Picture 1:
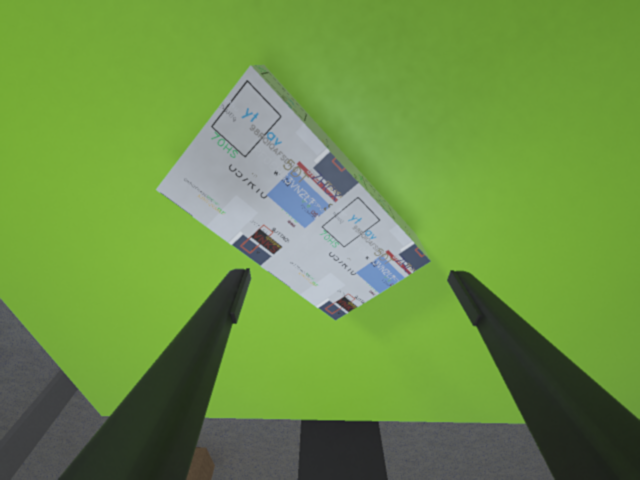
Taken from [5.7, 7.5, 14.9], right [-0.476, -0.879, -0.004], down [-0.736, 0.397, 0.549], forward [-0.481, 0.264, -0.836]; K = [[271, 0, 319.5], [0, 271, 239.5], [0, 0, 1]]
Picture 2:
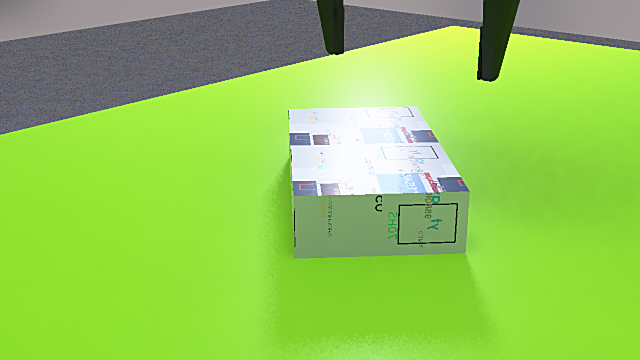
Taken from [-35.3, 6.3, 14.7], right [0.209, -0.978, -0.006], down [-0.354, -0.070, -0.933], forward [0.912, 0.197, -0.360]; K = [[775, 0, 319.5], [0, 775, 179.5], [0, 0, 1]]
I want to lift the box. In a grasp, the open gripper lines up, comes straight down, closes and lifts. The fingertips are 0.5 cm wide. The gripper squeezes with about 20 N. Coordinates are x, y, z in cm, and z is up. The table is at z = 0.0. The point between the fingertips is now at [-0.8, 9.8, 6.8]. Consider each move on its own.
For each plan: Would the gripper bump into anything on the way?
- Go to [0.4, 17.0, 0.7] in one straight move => Yes
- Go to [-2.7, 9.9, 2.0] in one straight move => Yes
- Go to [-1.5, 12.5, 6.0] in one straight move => No
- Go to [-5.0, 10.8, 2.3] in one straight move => Yes
